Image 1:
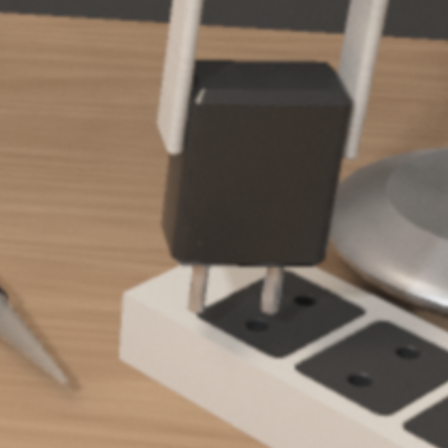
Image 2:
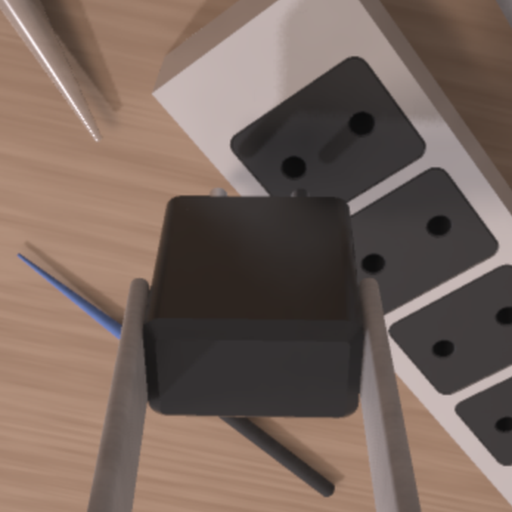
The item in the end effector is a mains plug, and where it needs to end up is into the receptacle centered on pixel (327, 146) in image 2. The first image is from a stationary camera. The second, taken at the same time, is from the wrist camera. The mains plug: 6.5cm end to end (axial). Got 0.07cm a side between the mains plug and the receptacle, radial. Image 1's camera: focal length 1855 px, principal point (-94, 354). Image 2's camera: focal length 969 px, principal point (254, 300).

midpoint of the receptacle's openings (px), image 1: (281, 312)
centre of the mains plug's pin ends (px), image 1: (232, 310)
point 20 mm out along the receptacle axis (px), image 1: (289, 246)
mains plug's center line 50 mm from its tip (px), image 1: (257, 133)
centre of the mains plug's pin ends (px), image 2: (259, 195)
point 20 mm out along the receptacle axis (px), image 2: (327, 190)
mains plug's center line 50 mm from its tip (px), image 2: (254, 326)
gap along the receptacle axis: 0.0070 m
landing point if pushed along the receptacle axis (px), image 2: (261, 180)
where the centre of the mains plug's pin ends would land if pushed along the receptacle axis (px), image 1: (229, 333)

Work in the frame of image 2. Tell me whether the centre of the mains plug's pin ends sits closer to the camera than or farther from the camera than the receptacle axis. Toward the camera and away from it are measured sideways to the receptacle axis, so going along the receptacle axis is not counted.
farther

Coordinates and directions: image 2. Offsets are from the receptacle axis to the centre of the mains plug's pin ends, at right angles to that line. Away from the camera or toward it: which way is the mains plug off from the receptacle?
away

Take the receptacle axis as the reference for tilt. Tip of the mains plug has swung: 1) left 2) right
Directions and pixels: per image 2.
1

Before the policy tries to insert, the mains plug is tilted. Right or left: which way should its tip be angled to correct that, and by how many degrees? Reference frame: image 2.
Right, 2 degrees

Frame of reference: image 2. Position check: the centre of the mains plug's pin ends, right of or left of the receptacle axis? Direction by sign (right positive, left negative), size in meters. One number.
-0.0150

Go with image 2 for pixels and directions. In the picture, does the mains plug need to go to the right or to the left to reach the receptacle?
It needs to go to the right.

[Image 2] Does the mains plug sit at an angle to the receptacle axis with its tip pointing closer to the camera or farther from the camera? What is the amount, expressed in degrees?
farther, 1 degree

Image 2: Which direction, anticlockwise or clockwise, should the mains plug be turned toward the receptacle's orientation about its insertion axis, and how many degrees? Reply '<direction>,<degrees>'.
anticlockwise,38
